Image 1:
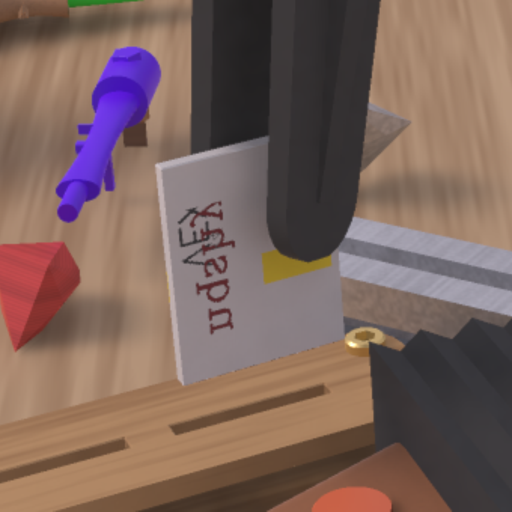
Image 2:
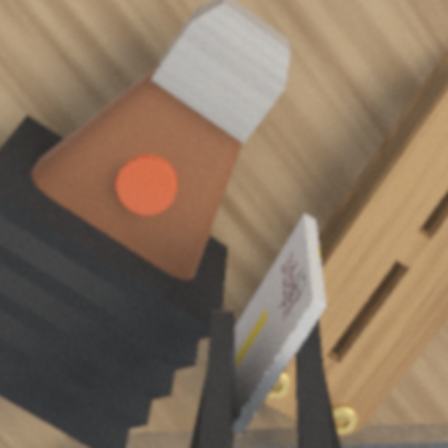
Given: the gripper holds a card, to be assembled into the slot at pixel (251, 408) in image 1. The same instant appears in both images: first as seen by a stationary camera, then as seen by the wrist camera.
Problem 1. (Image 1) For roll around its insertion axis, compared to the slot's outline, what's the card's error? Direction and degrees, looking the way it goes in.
Counterclockwise 3°
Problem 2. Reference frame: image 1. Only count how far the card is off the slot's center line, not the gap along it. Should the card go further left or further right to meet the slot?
left
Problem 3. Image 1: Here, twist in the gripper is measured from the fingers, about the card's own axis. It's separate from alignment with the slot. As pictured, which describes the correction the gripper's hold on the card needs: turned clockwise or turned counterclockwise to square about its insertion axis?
It needs to be turned counterclockwise.
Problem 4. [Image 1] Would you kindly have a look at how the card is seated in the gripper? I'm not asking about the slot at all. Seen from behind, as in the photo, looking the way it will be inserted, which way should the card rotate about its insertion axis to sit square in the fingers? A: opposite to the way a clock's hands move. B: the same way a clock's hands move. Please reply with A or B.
A
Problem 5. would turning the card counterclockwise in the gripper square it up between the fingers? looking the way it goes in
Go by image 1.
yes
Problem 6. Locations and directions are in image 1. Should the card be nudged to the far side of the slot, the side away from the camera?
Yes
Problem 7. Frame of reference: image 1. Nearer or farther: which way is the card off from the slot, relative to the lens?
Nearer
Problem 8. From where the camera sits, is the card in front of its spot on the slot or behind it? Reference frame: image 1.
in front
